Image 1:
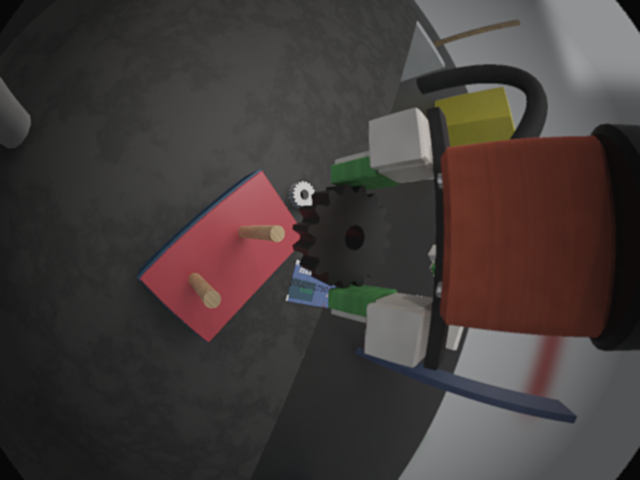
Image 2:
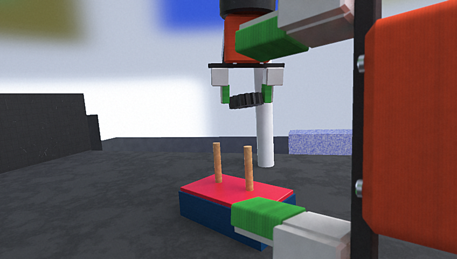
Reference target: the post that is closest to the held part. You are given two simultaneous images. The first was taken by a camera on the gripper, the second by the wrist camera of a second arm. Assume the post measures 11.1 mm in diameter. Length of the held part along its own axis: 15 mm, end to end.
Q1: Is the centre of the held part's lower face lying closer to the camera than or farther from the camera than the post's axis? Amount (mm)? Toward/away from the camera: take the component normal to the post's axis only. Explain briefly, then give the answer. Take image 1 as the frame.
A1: Image 1: leading end at x=335, y=234, post at x=277, y=233
Image 2: leading end at x=246, y=106, post at x=247, y=146
Let g be the gap along the axis, d the offset away from image 1's camera, and s the offset downward in image 1
s ≈ -0.9 mm
In image 1 it looks 28.2 mm out along the axis: 0.49 g + 0.87 d + 0.01 s = 28.2
In image 2 it looks 54.4 mm out along the axis: 0.98 g - 0.2 d - 0.04 s = 54.4
Solving: g = 55.7 mm, d = 1.1 mm
So: farther, 1.1 mm
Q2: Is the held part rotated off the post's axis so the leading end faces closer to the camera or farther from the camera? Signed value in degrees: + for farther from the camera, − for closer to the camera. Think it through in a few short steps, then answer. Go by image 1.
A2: If it were straight, the held part would be seen about 43° from end-on
It's seen about 35° from end-on
Its tail end leans 43 - 35 = 8° closer to the camera, so its leading end points farther from the camera
So: 8
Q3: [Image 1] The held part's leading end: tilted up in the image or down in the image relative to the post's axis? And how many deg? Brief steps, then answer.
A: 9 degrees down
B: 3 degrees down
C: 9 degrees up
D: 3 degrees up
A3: Leading end at x=335, y=234
10 mm back along its center line: x=348, y=236
If it were straight, that would be at x=350, y=235
The difference has a component of 1.4 px down in the image
At about 2.19 px/mm, that's 1.4 / 2.19 = 0.6 mm
Its tail end leans asin(0.6 / 10) = 3° that way, so its leading end points up in the image
So: D
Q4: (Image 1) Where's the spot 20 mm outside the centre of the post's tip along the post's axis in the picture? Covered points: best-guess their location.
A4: x=293, y=234
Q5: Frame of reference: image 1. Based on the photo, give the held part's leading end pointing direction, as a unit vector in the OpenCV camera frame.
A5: [-0.51, -0.11, 0.85]
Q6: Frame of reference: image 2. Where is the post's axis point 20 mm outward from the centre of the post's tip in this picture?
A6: x=246, y=132
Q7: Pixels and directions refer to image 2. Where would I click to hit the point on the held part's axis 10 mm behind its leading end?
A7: x=245, y=99
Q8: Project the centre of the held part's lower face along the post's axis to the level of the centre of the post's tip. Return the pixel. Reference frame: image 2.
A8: x=248, y=146
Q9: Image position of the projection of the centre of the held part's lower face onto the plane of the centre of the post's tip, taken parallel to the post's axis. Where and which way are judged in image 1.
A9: x=278, y=232
